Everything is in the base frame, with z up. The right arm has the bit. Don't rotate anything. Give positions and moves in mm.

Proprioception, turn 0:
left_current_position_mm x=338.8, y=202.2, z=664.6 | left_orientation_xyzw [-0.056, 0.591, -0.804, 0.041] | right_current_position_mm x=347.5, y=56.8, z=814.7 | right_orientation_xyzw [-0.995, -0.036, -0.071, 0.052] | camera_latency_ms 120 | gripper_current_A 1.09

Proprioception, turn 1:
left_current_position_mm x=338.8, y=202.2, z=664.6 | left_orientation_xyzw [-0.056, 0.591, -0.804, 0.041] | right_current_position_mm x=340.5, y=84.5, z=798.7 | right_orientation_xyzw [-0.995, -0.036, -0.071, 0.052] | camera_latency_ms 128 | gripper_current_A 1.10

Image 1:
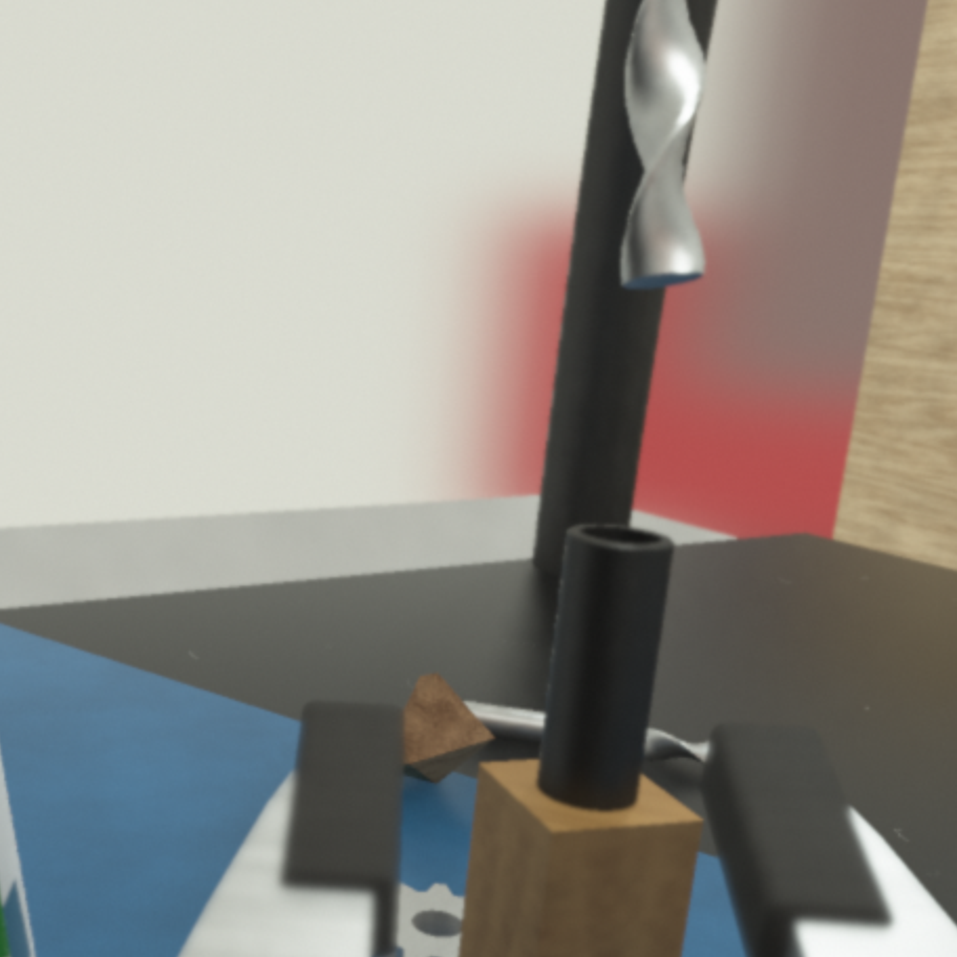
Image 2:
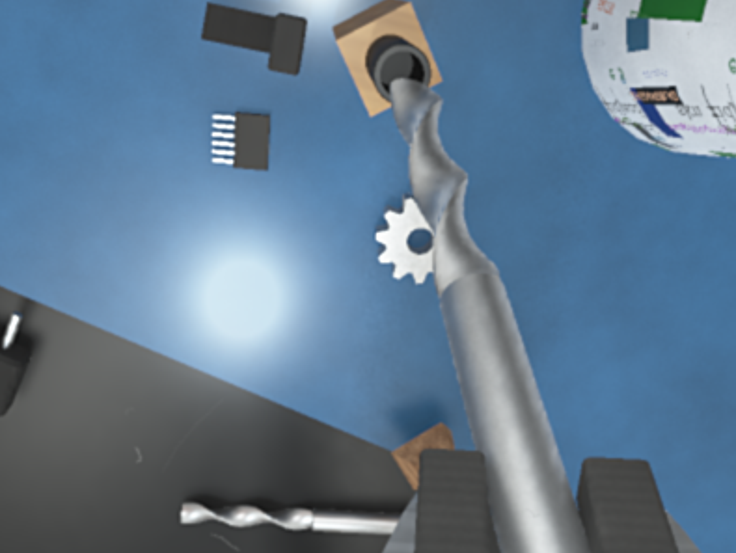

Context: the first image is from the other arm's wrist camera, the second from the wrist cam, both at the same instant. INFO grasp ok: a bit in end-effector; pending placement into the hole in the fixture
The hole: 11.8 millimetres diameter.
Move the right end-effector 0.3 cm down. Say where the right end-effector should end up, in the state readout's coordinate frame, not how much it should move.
x=340.5, y=84.5, z=795.7
